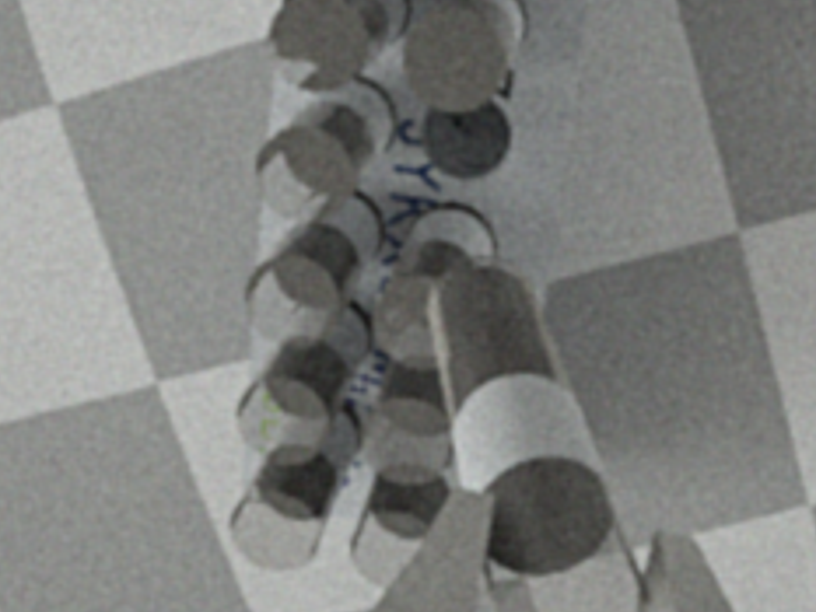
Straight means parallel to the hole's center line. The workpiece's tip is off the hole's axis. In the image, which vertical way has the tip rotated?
Up

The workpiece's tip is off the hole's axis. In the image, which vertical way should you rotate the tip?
Down

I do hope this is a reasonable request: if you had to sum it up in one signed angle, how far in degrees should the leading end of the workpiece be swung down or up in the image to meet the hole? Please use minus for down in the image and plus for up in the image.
-5°

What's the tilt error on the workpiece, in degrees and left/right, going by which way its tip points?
12° left

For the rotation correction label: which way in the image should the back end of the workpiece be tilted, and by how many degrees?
Left, 12°

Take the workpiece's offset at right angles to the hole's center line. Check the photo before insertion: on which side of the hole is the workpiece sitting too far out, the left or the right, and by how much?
The right, 6 mm

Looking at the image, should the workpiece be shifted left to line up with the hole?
Yes

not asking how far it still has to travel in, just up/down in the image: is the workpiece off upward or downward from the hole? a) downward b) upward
a
